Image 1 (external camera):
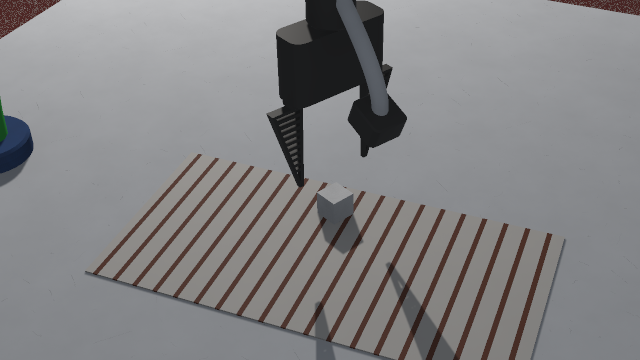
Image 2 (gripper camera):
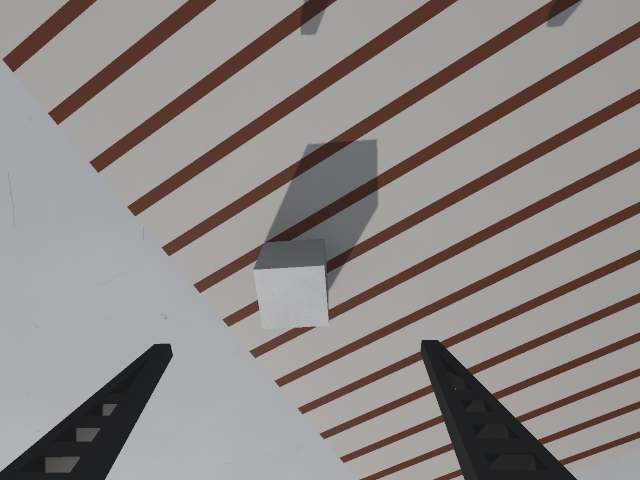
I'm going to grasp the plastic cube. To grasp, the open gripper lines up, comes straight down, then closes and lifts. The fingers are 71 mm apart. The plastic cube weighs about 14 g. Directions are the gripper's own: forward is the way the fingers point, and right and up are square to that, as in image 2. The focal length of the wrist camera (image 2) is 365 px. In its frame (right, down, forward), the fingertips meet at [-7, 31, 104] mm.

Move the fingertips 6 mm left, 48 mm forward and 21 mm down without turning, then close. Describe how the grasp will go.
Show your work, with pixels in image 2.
Open fingertips: [211, 317] and [376, 314]
Their height above the table: 6 mm
Way in: clear.
Between the pads: nothing. They close 5 mm to the side of it.
Answer: The fingers miss it, and close on air.

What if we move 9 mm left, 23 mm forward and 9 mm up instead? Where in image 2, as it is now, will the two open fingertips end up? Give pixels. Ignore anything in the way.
[168, 283] and [379, 280]

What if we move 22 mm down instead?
[184, 406] and [415, 404]

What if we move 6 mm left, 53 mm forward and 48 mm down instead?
[221, 358] and [372, 356]

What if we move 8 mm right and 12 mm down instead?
[205, 382] and [444, 379]

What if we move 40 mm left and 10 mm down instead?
[44, 377] and [280, 374]

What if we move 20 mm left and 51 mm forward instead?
[173, 270] and [343, 267]
